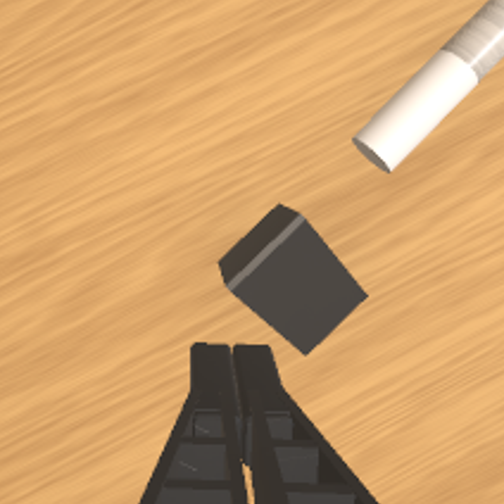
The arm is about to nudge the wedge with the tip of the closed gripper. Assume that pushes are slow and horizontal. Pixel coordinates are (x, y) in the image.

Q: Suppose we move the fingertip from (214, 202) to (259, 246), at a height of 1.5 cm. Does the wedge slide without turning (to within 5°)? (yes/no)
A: yes
